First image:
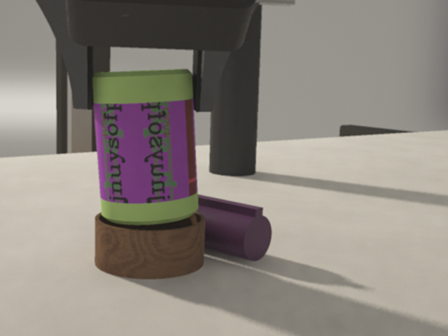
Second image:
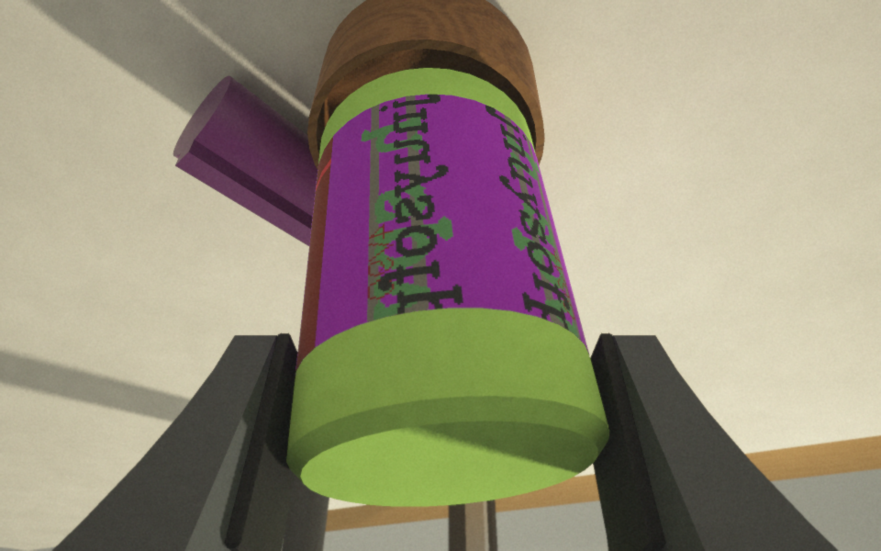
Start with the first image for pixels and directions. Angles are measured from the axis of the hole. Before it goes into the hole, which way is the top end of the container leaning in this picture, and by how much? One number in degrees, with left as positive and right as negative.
4.2°
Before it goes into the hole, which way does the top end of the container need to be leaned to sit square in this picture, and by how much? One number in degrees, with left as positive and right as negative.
-4.2°
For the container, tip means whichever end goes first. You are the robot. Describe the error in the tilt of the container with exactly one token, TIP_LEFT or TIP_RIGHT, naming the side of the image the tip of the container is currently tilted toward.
TIP_RIGHT
